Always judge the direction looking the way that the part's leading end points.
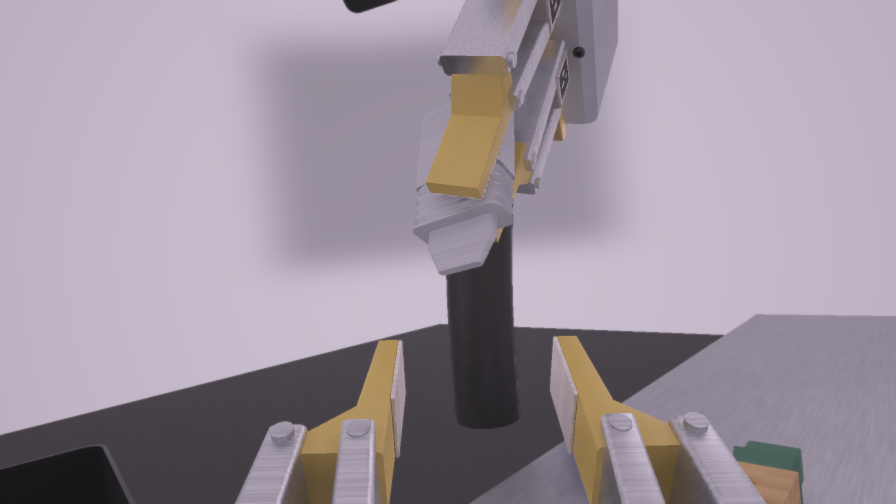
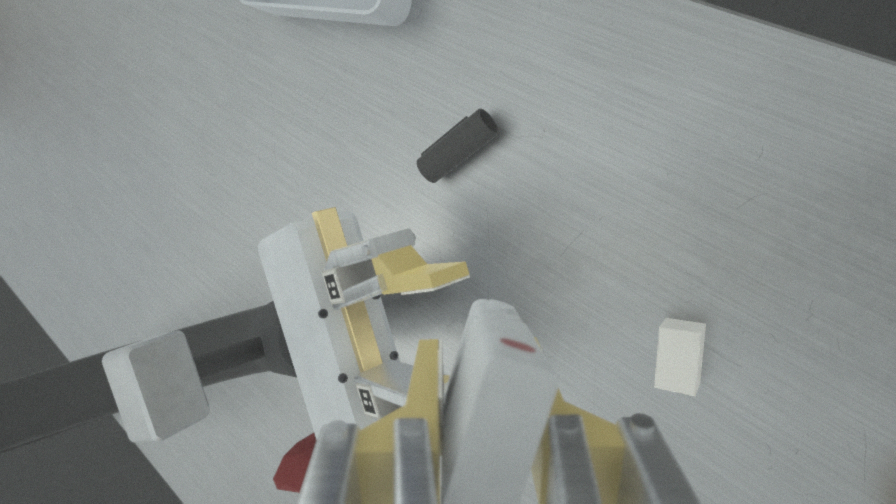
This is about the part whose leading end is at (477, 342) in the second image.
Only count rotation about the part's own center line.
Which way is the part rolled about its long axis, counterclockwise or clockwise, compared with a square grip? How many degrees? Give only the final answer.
clockwise, 18°
